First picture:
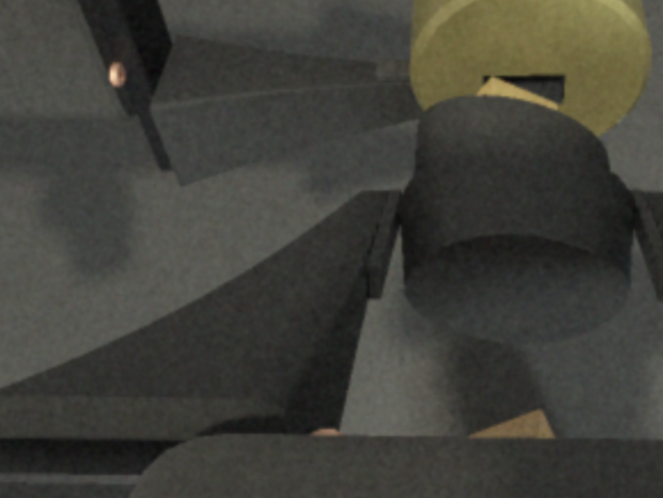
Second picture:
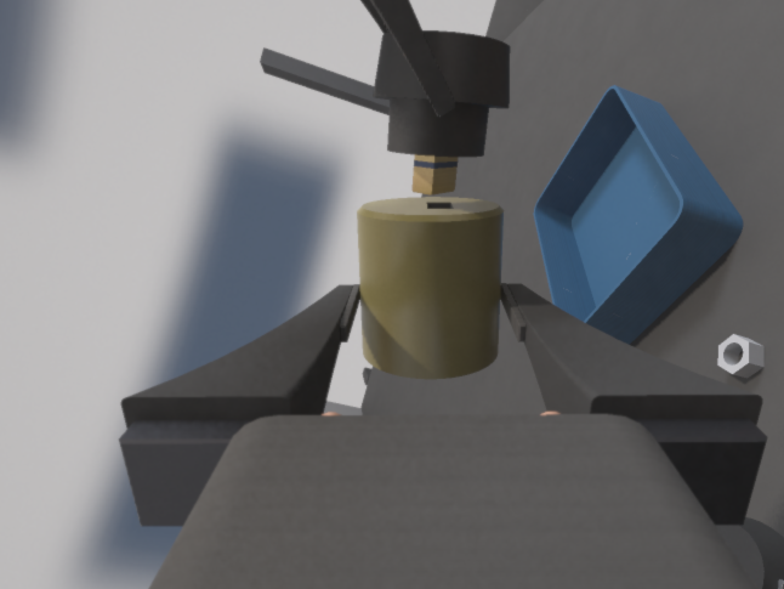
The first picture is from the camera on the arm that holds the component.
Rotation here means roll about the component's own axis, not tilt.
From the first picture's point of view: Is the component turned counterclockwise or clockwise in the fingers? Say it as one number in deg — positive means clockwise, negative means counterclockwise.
+31.6
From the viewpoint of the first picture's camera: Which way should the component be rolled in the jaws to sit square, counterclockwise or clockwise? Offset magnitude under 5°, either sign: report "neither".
Counterclockwise
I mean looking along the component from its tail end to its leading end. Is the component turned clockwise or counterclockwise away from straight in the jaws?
Clockwise
